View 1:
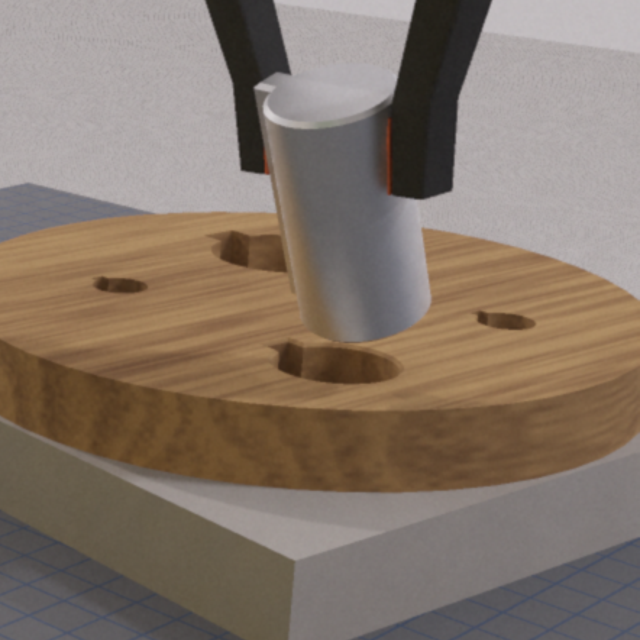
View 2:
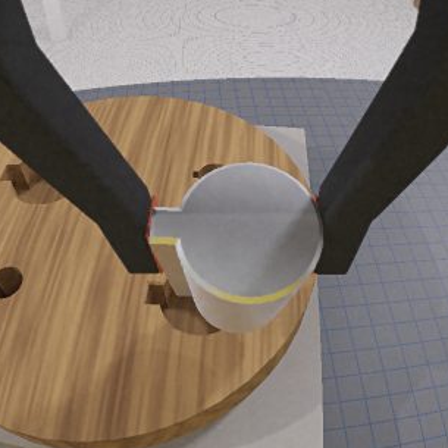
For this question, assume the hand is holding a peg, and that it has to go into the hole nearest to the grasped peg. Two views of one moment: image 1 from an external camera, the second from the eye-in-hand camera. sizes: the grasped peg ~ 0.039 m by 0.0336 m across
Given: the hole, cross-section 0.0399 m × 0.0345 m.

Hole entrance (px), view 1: (335, 362)
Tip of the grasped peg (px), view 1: (365, 310)
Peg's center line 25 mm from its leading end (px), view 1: (352, 228)
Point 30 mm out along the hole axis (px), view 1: (344, 256)
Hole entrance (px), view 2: (200, 296)
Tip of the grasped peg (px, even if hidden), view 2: (238, 287)
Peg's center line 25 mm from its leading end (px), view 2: (242, 270)
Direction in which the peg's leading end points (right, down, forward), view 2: [-0.01, 0.25, 0.97]
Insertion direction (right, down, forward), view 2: [-0.01, 0.57, 0.82]
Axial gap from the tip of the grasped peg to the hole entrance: 20 mm
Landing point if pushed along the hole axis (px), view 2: (237, 313)
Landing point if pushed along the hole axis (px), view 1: (358, 382)
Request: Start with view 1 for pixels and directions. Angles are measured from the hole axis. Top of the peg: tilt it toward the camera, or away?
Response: Away
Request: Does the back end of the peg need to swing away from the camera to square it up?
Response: Yes
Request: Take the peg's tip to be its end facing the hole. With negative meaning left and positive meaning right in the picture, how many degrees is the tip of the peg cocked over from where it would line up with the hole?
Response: 12°
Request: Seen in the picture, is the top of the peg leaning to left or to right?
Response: left
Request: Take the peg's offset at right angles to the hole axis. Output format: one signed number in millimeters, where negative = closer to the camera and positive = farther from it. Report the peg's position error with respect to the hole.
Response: -16
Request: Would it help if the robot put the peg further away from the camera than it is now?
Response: Yes
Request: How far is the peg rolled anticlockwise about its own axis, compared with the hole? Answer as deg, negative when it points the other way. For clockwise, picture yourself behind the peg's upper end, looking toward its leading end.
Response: 1
